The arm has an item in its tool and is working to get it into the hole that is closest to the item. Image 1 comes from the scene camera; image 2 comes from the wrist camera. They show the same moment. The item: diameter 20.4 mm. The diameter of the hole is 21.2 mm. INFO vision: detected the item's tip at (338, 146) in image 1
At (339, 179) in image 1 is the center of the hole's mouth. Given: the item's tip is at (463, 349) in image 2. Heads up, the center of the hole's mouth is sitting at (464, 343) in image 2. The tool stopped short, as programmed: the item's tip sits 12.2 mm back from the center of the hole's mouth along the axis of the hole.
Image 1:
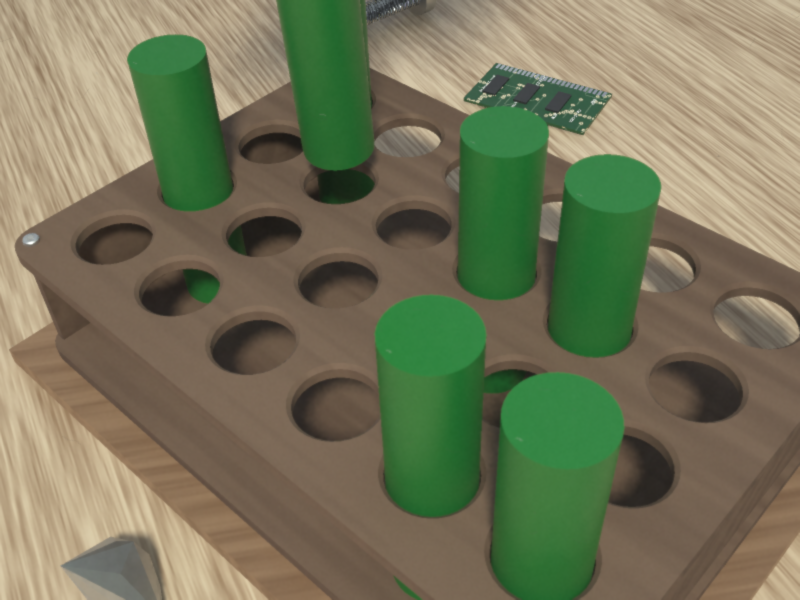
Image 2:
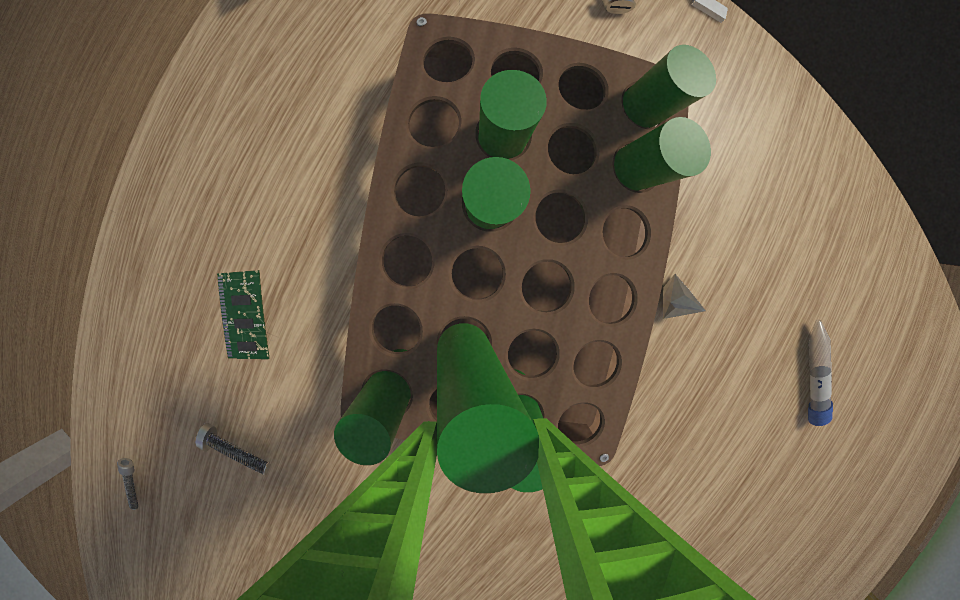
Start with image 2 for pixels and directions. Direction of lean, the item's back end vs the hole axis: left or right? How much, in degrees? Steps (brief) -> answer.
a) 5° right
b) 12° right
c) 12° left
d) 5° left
Tip at (463, 349)
50 mm back along its center line: (474, 394)
If it were straight, that would be at (458, 398)
The difference has a component of 16.1 px right
At about 3.72 px/mm, that's 16.1 / 3.72 = 4.3 mm
Its back end leans asin(4.3 / 50) = 5° that way, so its tip points left
Answer: a

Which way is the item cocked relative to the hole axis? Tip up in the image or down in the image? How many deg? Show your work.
Tip at (463, 349)
50 mm back along its center line: (474, 394)
If it were straight, that would be at (458, 398)
The difference has a component of 3.5 px up in the image
At about 3.41 px/mm, that's 3.5 / 3.41 = 1.0 mm
Its back end leans asin(1.0 / 50) = 1° that way, so its tip points down in the image
Answer: Down, 1°
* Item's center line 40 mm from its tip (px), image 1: (321, 23)
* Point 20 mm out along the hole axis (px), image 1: (333, 121)
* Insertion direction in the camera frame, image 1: [0.03, 0.71, 0.71]
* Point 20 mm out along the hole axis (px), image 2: (463, 357)
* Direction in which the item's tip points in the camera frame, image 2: [-0.10, -0.11, 0.99]
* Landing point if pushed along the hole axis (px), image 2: (464, 341)
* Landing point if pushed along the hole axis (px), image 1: (342, 180)

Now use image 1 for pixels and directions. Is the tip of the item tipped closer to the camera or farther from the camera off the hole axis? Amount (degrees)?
Farther, 5°

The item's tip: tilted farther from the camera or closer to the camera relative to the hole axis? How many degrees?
Farther, 5°
